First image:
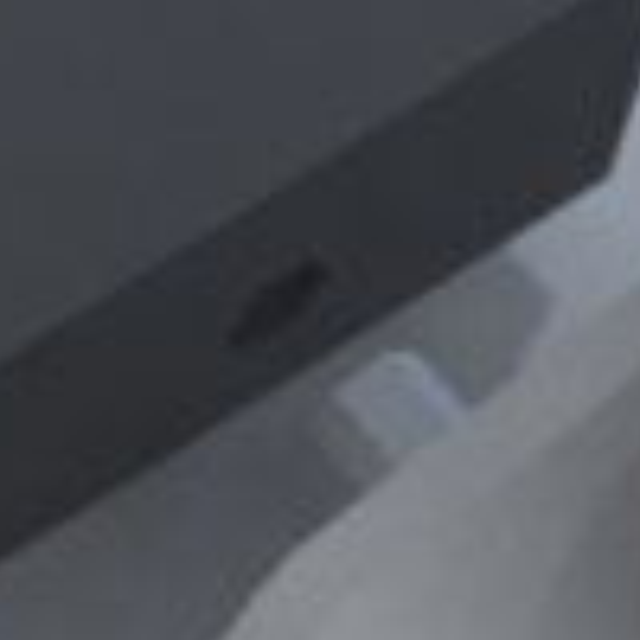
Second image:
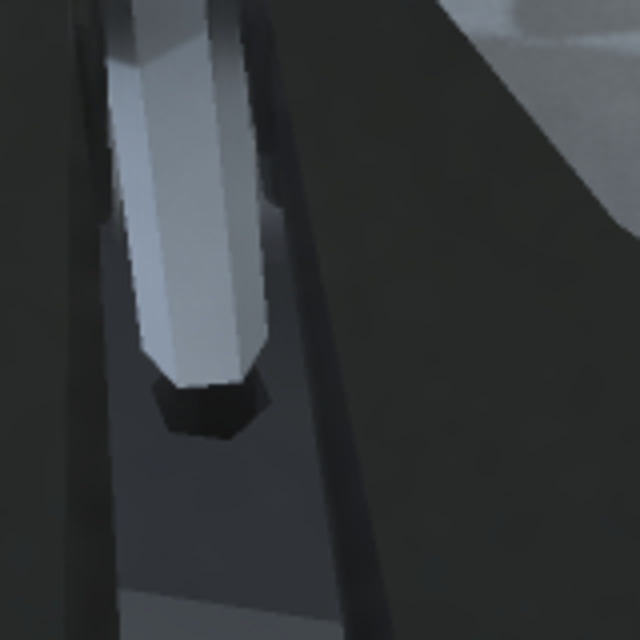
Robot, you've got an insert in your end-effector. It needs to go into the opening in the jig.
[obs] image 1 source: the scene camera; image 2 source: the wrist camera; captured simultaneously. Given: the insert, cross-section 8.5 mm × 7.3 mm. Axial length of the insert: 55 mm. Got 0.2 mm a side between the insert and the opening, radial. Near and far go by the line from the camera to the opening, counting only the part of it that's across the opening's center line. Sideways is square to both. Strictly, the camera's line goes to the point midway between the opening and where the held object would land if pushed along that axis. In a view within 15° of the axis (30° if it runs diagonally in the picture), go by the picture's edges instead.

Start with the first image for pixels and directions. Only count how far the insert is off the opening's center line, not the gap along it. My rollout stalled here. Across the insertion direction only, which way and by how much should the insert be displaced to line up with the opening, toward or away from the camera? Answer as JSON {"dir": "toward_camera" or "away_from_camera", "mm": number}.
{"dir": "away_from_camera", "mm": 3.4}
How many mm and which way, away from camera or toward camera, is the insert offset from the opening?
3.4 mm toward the camera.
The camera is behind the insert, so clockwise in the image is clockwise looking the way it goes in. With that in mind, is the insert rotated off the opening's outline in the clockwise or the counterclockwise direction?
It's rotated off in the counterclockwise direction.
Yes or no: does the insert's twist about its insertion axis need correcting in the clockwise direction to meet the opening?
Yes
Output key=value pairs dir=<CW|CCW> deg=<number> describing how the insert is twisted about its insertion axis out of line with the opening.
dir=CCW deg=17
